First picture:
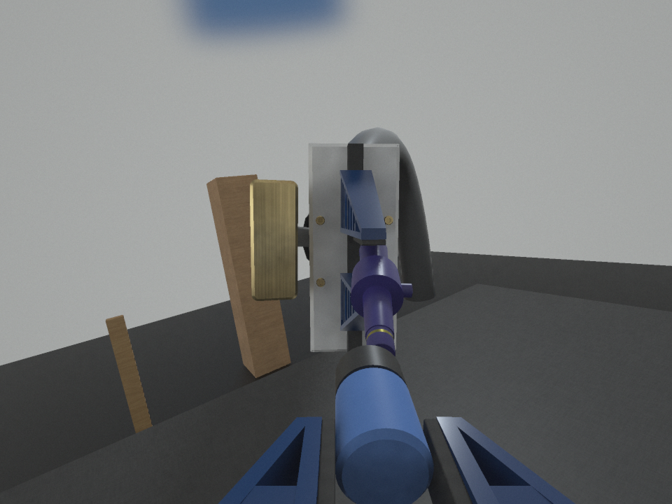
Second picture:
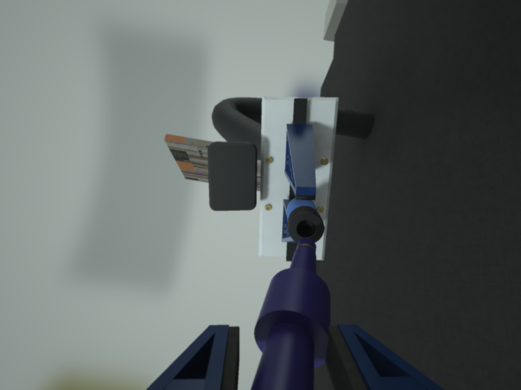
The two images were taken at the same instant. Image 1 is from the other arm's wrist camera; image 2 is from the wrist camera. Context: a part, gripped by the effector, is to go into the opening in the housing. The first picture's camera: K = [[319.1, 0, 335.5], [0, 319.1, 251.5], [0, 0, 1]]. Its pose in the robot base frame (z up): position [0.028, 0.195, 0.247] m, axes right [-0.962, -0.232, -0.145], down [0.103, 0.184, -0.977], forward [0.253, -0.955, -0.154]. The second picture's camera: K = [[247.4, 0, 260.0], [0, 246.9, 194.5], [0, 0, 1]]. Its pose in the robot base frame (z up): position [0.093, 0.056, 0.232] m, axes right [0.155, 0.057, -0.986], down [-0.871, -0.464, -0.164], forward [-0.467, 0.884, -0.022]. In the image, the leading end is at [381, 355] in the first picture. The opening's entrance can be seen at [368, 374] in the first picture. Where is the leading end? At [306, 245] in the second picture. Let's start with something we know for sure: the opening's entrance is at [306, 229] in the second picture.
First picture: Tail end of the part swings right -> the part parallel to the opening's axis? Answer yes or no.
No
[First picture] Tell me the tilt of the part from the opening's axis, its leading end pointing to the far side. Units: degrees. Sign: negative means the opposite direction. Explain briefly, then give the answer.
Leading end at [381, 355]
50 mm back along its center line: [374, 264]
If it were straight, that would be at [363, 286]
The difference has a component of 20.1 px to the near side
At about 2.52 px/mm, that's 20.1 / 2.52 = 8.0 mm
Its tail end leans asin(8.0 / 50) = 9° that way, so its leading end points to the far side
Answer: 9
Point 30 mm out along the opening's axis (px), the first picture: [358, 316]
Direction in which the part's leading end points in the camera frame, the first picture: [-0.08, 0.38, -0.92]
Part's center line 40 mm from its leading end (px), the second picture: [291, 340]
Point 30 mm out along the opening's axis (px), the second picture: [318, 271]
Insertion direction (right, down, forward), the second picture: [0.07, -0.25, 0.97]
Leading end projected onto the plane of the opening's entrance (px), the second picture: [304, 237]
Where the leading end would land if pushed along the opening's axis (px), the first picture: [385, 372]
